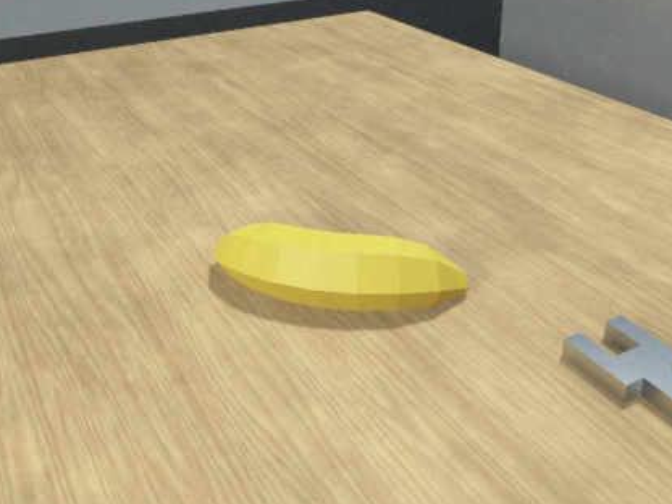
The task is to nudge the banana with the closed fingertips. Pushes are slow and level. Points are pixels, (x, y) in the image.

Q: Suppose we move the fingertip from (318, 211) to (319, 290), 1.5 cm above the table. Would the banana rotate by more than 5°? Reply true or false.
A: true
